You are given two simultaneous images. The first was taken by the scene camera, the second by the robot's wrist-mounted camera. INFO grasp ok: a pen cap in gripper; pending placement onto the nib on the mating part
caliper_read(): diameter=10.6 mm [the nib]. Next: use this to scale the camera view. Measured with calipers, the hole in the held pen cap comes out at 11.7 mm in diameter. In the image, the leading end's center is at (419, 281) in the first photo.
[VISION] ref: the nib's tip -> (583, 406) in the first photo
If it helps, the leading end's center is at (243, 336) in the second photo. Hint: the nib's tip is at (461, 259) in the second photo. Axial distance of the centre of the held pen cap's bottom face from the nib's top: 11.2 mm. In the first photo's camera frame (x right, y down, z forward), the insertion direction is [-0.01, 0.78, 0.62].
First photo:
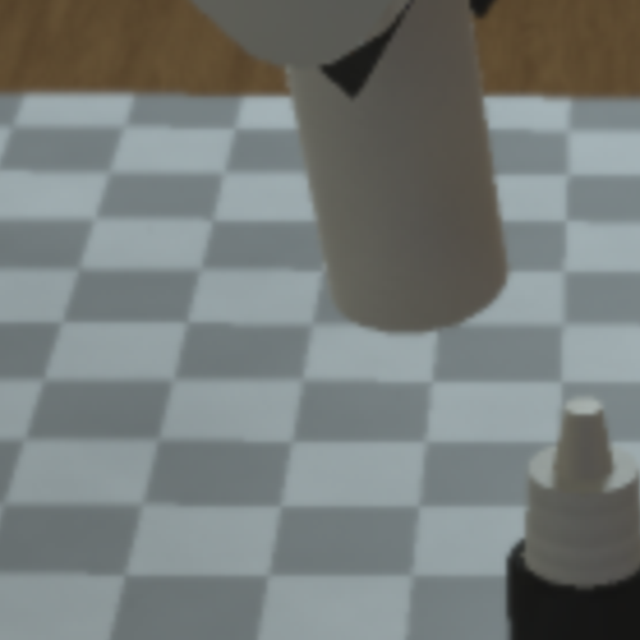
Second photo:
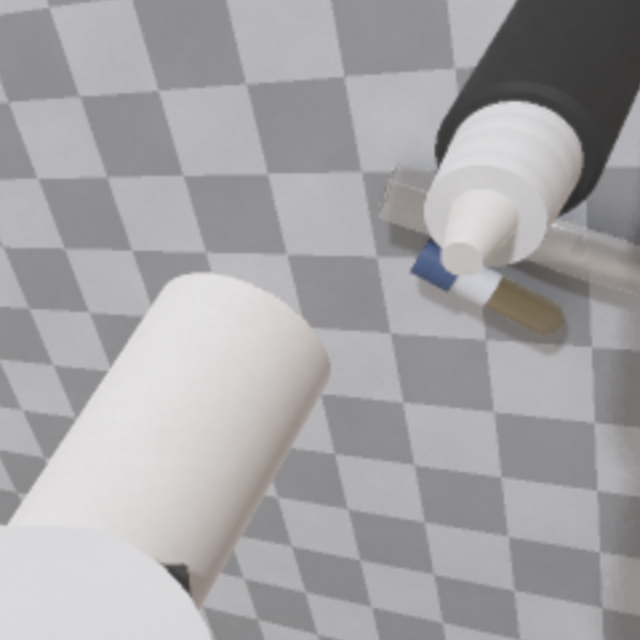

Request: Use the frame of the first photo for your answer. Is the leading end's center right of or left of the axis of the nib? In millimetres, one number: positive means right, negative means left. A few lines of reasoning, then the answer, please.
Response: Leading end at (419, 281), nib at (583, 406)
Gap along the axis ≈ 11.2 mm
Pushed straight on, it lands at (424, 405)
Its miss has a component of 159.4 px left
Scale that way ≈ 11.8 px/mm
Offset = 159.4 / 11.8 = 13.5 mm
Answer: -13.5
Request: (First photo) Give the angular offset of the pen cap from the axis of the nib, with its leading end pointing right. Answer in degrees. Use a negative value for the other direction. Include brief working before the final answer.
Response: Leading end at (419, 281)
20 mm back along its center line: (382, 65)
If it were straight, that would be at (410, 43)
The difference has a component of 27.3 px left
At about 12.82 px/mm, that's 27.3 / 12.82 = 2.1 mm
Its rear end leans asin(2.1 / 20) = 6° that way, so its leading end points right
Answer: 6
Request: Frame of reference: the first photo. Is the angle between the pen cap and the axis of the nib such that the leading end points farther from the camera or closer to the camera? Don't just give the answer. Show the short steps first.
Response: If it were straight, the pen cap would be seen about 65° from end-on
It's seen about 56° from end-on
Its rear end leans 65 - 56 = 9° closer to the camera, so its leading end points farther from the camera
Answer: Farther
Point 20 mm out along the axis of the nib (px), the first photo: (582, 180)
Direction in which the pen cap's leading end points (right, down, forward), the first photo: [0.09, 0.66, 0.75]
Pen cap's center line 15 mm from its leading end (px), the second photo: (152, 486)
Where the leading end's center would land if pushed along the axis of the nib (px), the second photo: (298, 254)
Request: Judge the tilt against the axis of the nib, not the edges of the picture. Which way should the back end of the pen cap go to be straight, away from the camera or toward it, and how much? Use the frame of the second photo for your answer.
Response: Toward the camera, 12 degrees.
